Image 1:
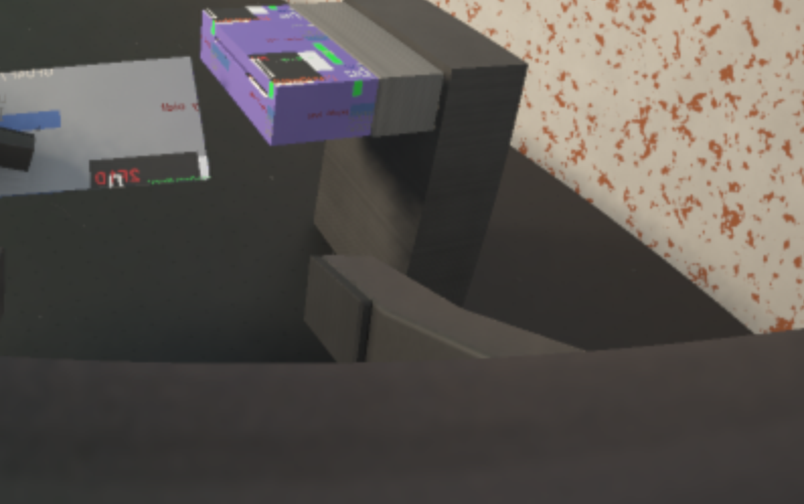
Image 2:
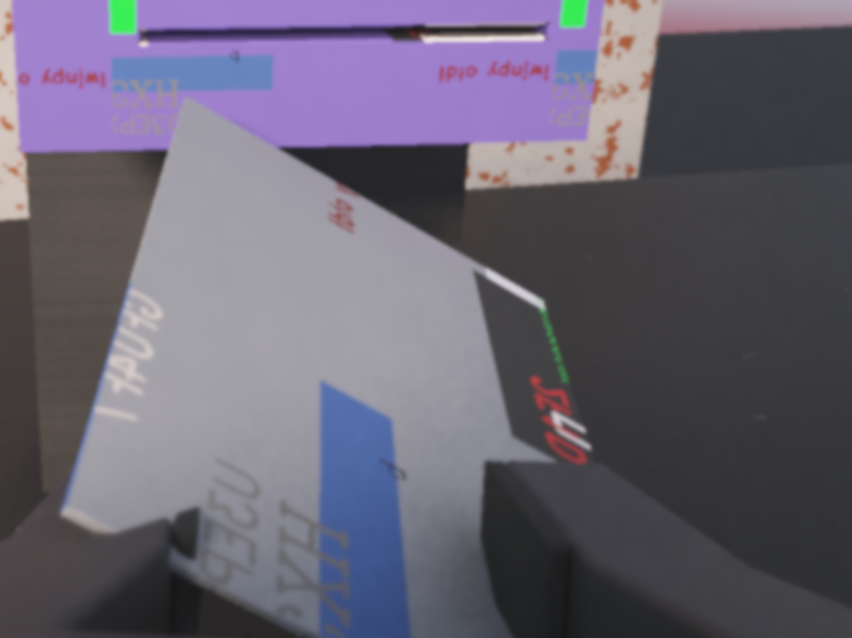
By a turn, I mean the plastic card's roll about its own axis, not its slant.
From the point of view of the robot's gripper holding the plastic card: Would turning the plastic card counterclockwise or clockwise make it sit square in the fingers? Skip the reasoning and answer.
Counterclockwise

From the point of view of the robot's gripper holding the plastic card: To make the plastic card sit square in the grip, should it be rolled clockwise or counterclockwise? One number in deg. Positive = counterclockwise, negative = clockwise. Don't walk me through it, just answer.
29.1

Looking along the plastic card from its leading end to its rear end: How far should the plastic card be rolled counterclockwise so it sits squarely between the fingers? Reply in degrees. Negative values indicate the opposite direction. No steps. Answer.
-29.1

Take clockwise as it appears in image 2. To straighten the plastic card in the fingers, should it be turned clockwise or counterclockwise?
Counterclockwise
